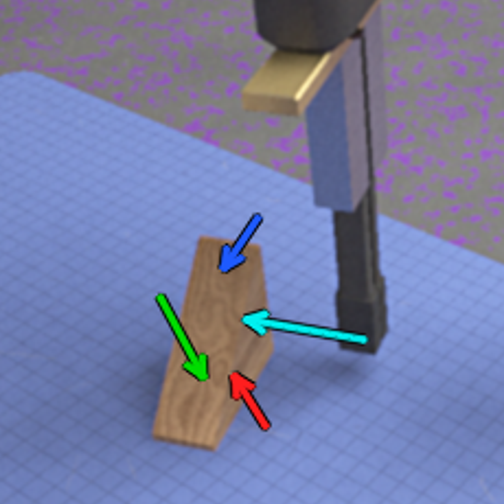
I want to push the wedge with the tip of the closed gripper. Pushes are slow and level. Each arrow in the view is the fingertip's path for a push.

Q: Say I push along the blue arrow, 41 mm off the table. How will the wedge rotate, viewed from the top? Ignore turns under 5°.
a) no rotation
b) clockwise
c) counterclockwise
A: a

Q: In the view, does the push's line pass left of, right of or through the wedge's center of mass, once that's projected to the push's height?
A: Through it

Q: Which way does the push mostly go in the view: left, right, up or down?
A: down

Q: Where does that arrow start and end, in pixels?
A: From (258, 217) to (224, 267)
